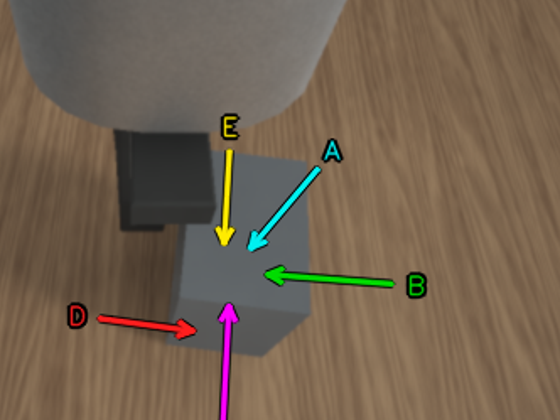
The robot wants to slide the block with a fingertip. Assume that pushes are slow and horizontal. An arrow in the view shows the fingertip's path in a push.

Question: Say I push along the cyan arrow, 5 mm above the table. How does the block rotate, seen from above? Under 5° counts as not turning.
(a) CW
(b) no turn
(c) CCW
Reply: b
